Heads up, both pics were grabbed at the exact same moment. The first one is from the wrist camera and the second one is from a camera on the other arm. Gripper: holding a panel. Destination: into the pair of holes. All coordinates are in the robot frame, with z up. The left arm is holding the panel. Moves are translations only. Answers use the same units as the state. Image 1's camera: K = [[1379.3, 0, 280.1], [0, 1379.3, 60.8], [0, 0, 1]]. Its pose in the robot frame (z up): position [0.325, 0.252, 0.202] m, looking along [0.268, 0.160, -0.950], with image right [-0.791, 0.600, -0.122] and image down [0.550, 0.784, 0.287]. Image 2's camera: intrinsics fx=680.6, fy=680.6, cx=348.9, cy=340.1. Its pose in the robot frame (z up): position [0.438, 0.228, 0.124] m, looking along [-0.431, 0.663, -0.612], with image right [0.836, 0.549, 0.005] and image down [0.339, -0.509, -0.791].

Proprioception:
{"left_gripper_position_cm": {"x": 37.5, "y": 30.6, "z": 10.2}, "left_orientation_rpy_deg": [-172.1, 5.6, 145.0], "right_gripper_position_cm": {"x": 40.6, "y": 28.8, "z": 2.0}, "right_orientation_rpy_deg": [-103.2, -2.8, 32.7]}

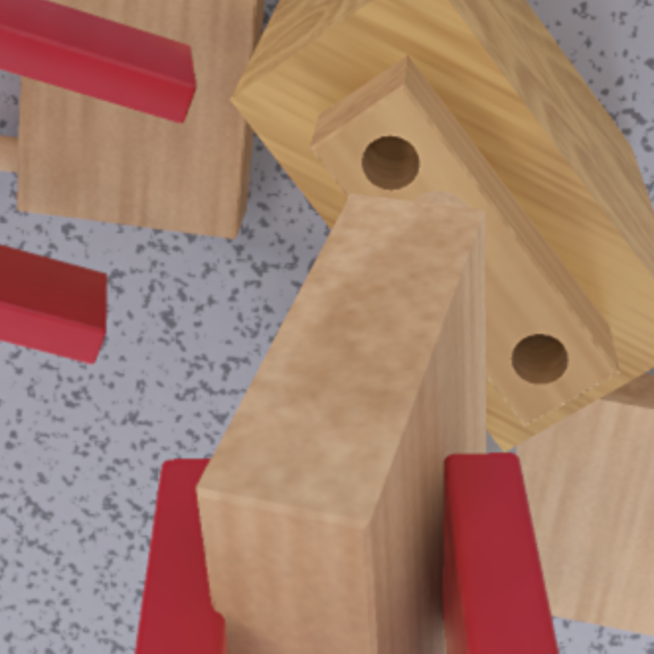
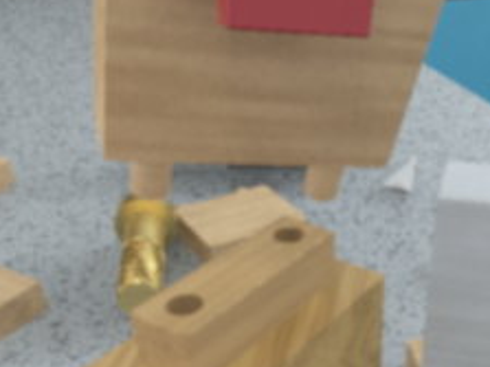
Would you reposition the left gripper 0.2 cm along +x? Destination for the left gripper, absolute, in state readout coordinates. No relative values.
{"x": 37.7, "y": 30.6, "z": 10.2}

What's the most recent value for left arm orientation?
[-172.1, 5.6, 145.0]

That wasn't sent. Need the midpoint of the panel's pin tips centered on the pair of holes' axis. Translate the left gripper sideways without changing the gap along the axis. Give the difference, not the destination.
{"x": -0.2, "y": 0.1, "z": 0.0}
